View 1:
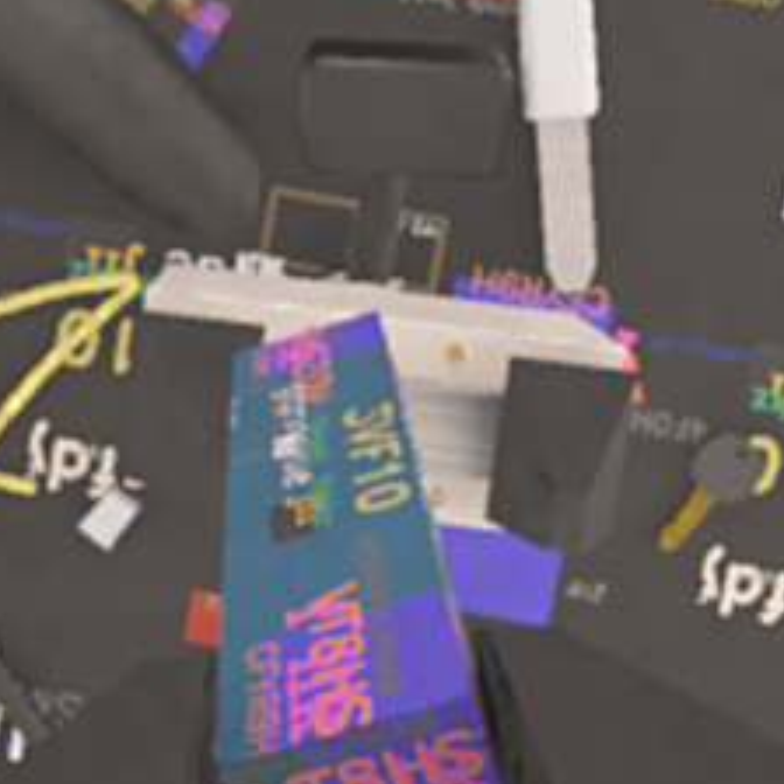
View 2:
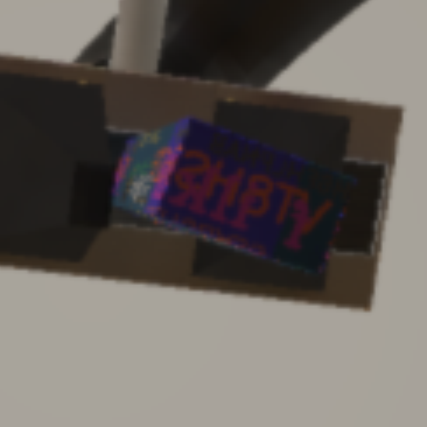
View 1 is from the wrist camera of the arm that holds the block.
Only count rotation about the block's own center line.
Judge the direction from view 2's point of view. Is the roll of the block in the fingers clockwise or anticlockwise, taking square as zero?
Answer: clockwise
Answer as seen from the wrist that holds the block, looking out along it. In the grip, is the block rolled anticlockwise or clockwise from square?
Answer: anticlockwise
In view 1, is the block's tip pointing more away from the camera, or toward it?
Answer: away
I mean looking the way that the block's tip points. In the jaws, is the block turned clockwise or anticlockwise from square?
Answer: anticlockwise
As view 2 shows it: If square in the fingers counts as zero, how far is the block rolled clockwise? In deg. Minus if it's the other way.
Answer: +13
